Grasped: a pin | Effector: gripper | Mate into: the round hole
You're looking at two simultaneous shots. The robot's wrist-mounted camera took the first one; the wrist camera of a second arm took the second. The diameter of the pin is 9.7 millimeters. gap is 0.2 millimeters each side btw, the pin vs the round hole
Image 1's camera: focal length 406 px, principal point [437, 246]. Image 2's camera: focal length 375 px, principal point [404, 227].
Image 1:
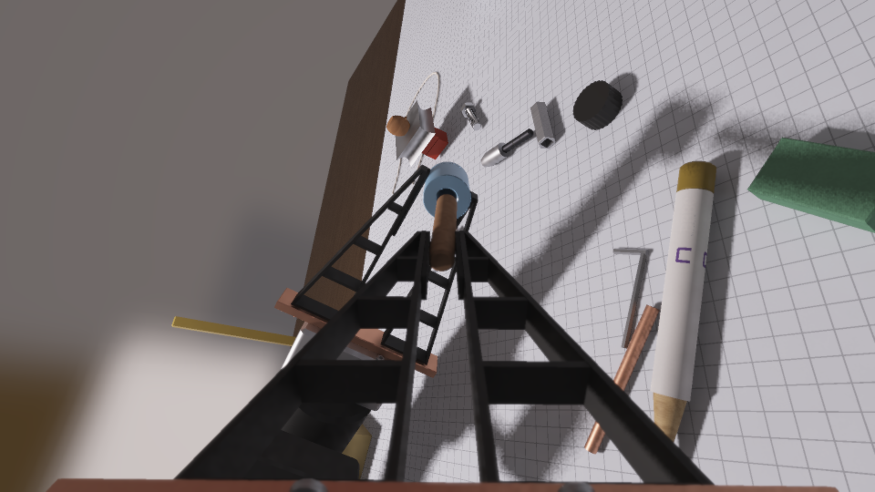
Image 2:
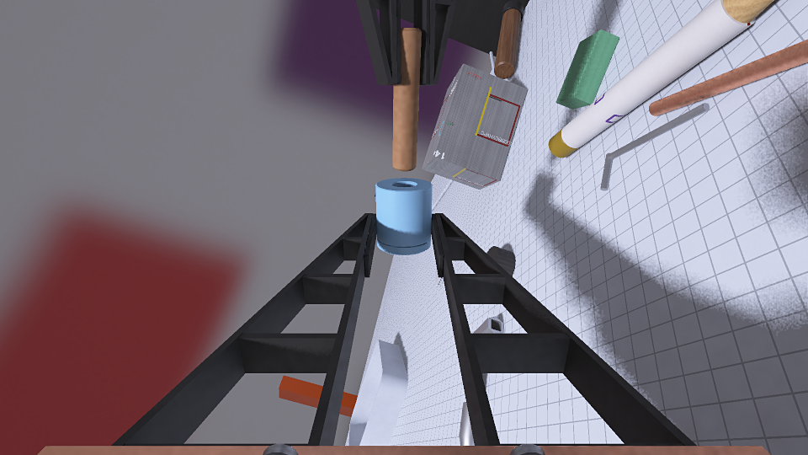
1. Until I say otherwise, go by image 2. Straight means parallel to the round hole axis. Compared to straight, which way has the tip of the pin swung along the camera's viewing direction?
Away from the camera

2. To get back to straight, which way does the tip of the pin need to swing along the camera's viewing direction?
Toward the camera

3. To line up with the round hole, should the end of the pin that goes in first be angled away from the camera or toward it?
toward
